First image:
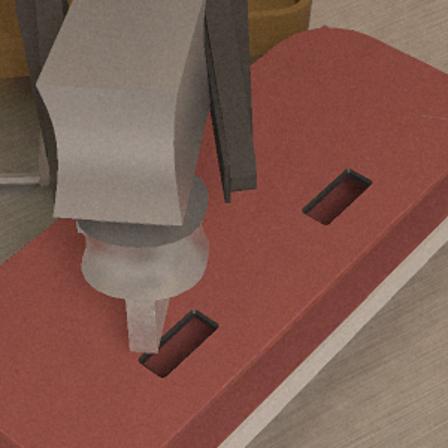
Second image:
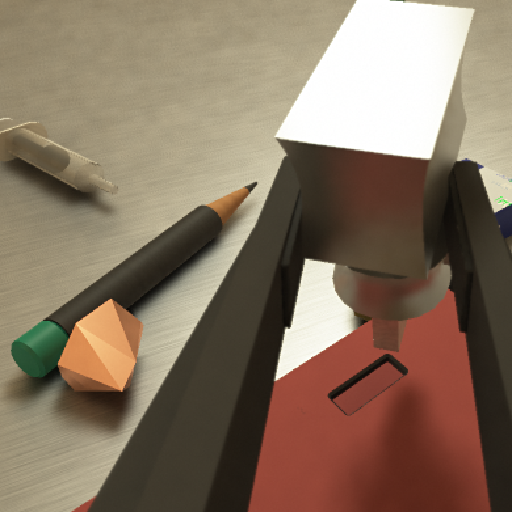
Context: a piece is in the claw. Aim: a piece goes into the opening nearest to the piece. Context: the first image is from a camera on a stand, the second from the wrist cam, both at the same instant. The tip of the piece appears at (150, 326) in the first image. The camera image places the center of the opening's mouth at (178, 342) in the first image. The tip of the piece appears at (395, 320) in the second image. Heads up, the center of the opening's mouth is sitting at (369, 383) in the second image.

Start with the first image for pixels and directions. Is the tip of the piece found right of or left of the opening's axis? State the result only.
Left
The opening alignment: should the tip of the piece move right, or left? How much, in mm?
5.9 mm right
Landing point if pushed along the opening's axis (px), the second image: (394, 363)
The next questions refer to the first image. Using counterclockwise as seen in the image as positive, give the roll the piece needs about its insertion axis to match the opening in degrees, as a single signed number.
-34
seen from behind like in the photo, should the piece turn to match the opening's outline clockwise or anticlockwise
clockwise
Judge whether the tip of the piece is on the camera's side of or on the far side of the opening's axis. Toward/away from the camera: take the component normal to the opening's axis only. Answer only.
Camera's side
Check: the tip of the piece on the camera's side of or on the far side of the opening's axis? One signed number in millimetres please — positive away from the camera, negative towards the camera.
-6.1
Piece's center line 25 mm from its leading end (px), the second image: (393, 249)
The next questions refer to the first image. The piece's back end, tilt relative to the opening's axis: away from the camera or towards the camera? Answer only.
Away
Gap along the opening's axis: 14.8 mm
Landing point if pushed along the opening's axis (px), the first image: (154, 366)
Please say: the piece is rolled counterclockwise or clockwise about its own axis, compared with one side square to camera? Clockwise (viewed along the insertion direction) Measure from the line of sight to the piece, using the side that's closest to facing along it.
Clockwise
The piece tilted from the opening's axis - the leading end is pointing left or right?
Left
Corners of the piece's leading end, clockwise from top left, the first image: (143, 300), (168, 301), (157, 353), (130, 351)
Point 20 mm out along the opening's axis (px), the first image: (174, 286)
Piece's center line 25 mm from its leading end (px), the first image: (144, 233)
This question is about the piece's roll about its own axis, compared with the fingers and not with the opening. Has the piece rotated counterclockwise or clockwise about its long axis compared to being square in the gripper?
Clockwise
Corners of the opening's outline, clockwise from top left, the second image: (329, 395), (387, 354), (407, 371), (348, 414)
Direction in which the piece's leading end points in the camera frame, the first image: [0.01, 0.72, 0.69]
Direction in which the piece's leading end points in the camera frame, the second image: [0.02, 0.77, 0.64]
